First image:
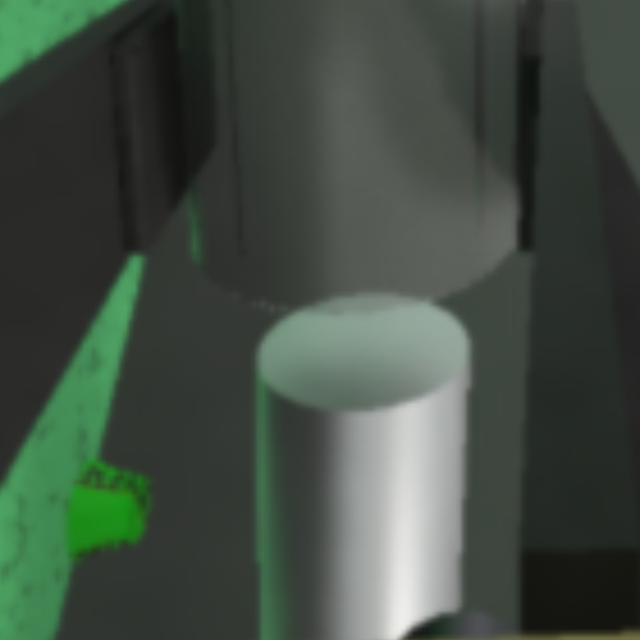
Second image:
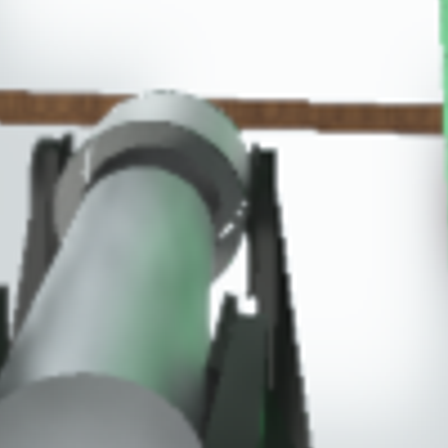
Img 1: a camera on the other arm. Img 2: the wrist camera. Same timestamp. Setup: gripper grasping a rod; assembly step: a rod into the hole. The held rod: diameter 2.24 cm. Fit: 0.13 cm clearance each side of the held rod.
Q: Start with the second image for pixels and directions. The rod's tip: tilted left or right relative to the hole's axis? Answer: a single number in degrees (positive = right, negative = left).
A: -2
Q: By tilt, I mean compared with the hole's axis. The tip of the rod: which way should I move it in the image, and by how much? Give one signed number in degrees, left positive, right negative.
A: -2°
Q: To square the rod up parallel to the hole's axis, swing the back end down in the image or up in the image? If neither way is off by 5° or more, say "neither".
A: neither
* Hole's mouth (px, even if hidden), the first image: (362, 229)
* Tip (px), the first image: (365, 348)
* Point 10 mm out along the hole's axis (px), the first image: (364, 313)
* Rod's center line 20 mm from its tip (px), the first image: (362, 503)
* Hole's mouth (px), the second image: (151, 214)
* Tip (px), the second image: (144, 233)
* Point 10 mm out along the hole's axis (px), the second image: (146, 227)
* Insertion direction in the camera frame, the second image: [-0.14, -0.26, 0.96]
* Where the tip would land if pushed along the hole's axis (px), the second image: (151, 214)
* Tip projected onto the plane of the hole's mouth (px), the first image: (362, 229)
